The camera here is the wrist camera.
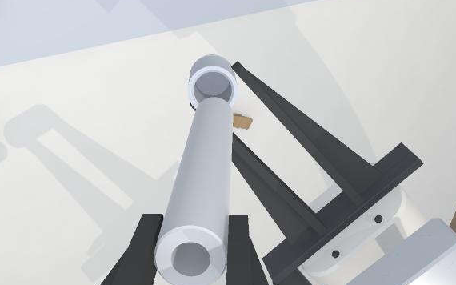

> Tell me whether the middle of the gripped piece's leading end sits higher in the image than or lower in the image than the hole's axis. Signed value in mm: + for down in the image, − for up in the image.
5.0

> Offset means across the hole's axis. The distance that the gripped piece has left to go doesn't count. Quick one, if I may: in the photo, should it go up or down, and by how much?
Up, 5.0 mm

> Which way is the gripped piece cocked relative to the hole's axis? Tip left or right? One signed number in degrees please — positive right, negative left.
3.2

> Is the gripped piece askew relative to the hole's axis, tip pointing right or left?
Right

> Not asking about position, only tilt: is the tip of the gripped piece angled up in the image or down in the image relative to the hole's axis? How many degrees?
0.3° down
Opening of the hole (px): (212, 91)
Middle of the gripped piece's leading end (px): (214, 115)
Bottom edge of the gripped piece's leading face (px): (214, 133)
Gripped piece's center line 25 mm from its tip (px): (211, 133)
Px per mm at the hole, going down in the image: 2.1
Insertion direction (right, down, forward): [-0.08, -0.33, 0.94]
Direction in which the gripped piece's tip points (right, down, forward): [-0.02, -0.33, 0.95]

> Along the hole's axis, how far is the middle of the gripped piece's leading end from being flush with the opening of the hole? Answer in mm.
Can't tell exactly when looking along the axis: about 17 to 43 mm. A look from the side would settle it.
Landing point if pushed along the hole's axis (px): (213, 101)
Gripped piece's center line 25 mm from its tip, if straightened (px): (214, 133)
